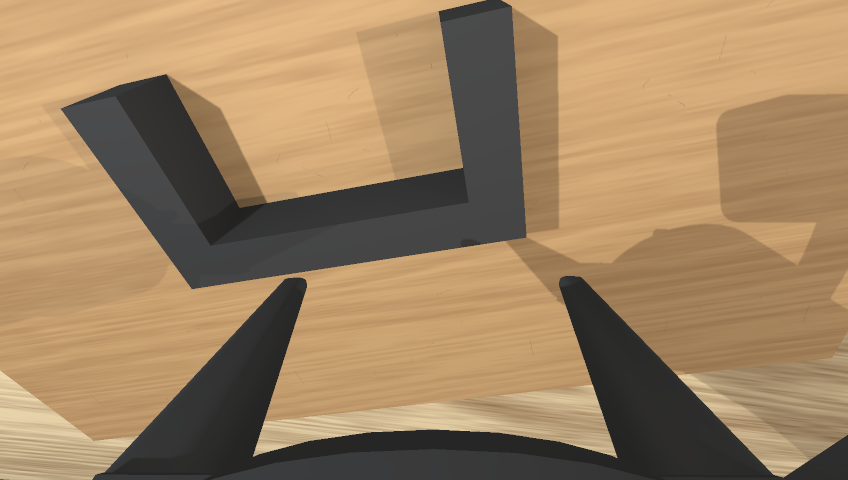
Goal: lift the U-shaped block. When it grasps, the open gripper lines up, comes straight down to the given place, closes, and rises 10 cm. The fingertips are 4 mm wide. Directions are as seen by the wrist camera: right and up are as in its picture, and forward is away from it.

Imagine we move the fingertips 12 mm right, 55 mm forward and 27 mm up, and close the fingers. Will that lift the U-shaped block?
No

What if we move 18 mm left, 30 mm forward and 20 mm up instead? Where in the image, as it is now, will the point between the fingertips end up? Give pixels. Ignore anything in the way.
(374, 208)

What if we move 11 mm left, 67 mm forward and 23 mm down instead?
(401, 321)

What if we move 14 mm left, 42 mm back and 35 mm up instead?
(334, 58)

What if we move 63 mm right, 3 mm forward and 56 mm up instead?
(684, 57)

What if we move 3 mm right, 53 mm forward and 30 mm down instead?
(437, 348)

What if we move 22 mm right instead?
(523, 282)

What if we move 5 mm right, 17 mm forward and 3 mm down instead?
(450, 287)

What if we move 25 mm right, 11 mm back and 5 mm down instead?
(549, 309)
